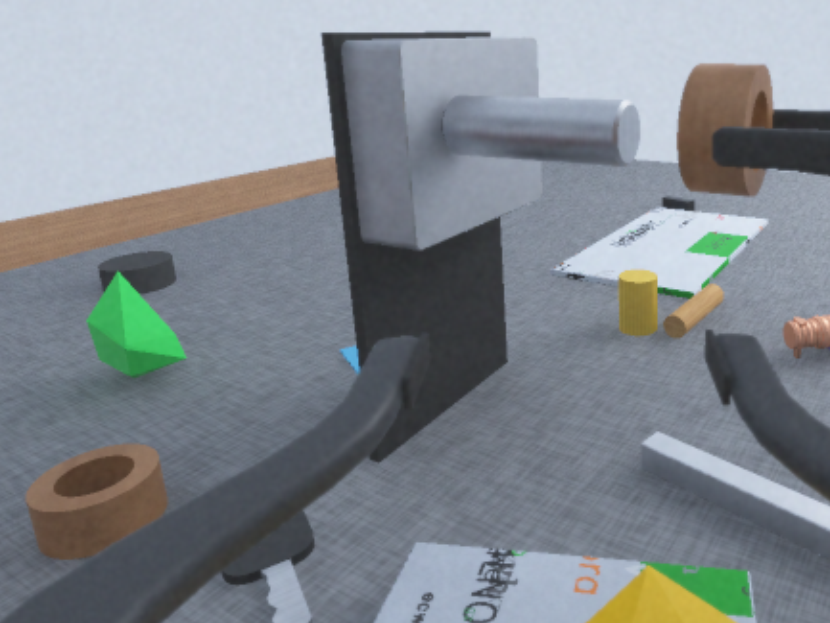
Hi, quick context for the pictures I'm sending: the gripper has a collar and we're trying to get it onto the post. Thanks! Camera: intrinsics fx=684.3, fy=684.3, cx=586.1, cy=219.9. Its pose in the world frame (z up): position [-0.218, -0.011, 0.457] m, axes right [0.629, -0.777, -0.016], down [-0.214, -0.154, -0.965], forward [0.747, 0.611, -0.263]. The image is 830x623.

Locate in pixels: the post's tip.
(629, 133)
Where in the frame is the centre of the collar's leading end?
(697, 128)
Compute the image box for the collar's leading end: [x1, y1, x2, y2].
[676, 63, 714, 191]
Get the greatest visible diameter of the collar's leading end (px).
128 px
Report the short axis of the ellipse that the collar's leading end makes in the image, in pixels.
37 px
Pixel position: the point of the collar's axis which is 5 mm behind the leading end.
(715, 129)
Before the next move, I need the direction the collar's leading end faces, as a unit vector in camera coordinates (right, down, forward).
[-0.90, -0.10, 0.43]
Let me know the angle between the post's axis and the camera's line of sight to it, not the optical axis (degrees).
68 deg
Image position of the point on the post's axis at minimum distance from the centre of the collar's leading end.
(704, 137)
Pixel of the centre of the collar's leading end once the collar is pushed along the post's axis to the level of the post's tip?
(619, 124)
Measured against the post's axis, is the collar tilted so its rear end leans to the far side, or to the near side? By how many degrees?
0 deg
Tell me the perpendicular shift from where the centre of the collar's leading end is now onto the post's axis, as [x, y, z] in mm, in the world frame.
[7.3, 1.7, -3.5]
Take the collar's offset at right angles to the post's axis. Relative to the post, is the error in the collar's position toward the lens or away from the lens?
Toward the lens
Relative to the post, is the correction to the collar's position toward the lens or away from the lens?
Away from the lens
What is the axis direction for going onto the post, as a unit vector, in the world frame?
[-0.22, 0.97, 0.00]
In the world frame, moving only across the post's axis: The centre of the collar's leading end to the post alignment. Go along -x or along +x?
+x
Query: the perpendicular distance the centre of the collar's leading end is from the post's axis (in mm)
8.3 mm
